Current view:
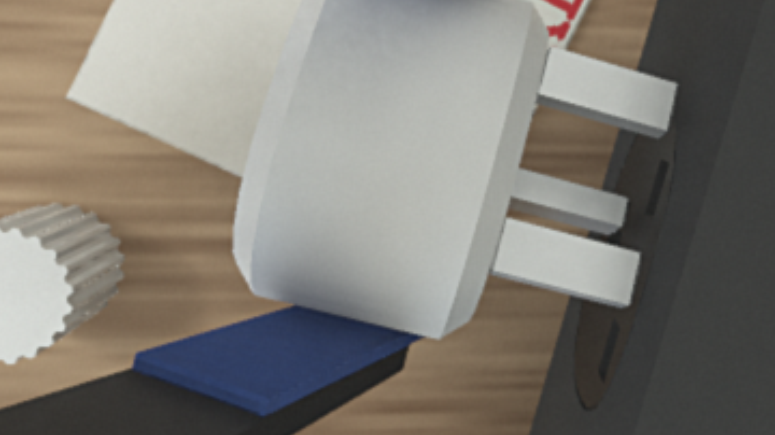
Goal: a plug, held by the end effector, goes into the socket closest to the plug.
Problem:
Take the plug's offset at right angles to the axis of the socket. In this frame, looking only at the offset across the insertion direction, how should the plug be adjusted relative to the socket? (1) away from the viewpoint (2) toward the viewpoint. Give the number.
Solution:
1
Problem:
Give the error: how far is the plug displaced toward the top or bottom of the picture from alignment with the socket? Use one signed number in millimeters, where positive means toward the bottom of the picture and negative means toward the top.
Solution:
-7 mm
